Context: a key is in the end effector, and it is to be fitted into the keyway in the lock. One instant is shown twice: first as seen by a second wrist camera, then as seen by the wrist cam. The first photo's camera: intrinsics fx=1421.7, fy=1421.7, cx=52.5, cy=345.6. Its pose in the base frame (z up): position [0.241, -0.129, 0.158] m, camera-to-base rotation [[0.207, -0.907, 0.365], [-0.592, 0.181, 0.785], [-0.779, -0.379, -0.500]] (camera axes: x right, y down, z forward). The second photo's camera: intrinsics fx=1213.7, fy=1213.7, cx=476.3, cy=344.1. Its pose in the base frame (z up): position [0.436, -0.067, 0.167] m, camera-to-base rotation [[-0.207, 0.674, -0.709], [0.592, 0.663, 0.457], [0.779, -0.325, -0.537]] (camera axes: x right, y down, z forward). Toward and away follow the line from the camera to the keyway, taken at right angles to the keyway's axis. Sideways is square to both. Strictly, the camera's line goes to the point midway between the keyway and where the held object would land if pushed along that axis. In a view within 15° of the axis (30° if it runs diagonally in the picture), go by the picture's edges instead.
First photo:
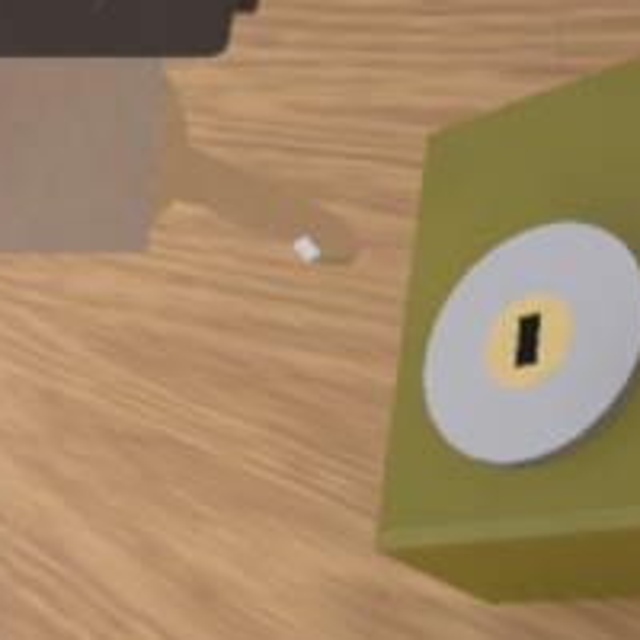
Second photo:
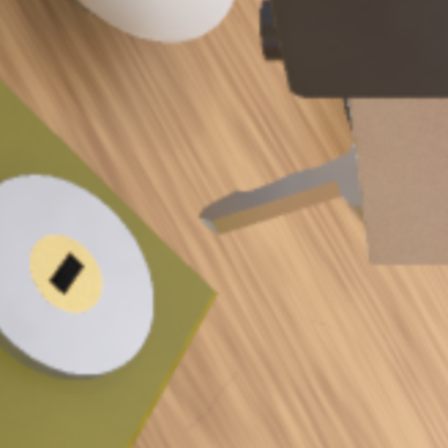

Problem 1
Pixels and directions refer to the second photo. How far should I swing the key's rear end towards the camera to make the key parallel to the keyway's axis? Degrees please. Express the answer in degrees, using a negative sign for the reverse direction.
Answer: +3

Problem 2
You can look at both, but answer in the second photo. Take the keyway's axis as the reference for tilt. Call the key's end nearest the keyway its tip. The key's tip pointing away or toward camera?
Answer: toward

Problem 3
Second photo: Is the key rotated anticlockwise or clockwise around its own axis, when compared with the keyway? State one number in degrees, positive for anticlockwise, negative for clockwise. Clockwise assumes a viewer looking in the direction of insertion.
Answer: +3

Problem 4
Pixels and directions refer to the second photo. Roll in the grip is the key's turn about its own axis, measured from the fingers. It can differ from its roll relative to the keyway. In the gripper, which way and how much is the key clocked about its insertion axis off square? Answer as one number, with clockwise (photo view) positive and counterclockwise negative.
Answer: 14°

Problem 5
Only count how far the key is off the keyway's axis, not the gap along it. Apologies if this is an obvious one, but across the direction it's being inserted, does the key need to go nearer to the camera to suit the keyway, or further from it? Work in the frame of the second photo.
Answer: nearer

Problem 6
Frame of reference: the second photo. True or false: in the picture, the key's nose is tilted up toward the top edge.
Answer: True

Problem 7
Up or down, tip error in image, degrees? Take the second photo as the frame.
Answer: Up 9°
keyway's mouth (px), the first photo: (528, 340)
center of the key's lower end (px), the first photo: (353, 255)
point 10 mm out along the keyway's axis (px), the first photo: (475, 307)
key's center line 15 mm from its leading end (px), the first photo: (244, 204)
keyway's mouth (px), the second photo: (66, 273)
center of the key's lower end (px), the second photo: (206, 218)
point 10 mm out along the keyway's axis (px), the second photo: (108, 248)
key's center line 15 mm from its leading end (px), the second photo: (294, 189)
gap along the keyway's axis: 27.2 mm
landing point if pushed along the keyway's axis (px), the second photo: (84, 288)
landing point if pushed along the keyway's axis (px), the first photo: (503, 346)

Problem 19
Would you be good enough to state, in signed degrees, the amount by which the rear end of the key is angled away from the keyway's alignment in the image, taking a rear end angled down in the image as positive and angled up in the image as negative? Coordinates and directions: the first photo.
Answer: +6°

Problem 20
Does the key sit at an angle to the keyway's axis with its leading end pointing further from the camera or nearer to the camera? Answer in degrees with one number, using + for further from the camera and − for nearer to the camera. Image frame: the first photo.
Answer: -8

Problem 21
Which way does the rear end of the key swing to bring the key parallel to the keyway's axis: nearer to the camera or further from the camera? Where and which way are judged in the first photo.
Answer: nearer
